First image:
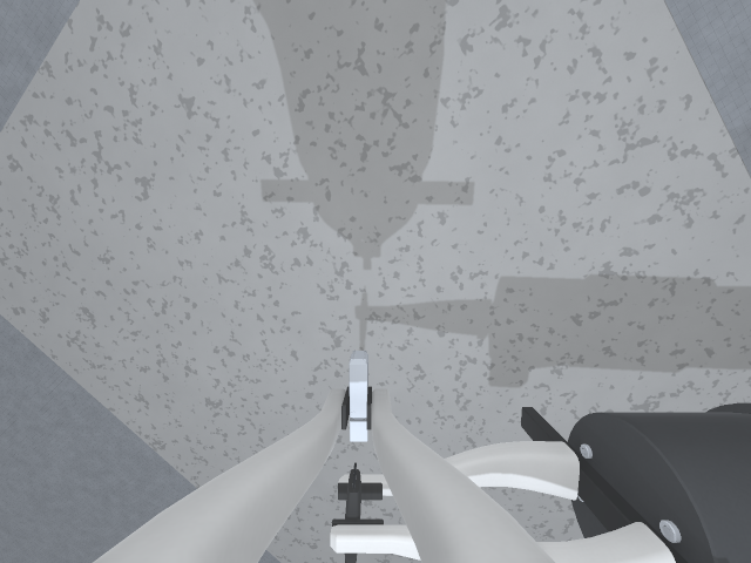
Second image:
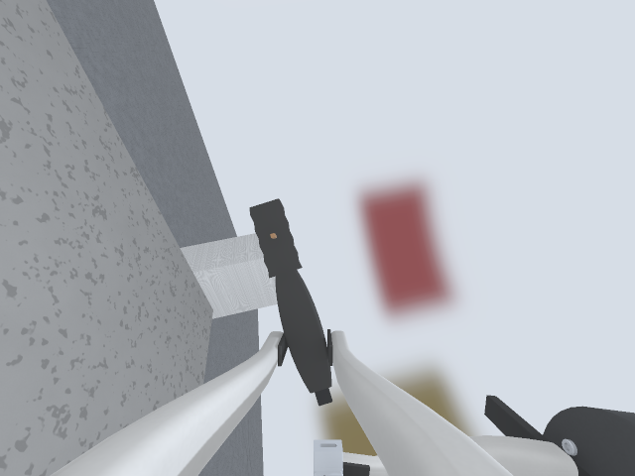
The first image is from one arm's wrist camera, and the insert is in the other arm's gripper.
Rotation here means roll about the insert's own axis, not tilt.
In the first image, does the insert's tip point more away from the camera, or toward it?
Toward
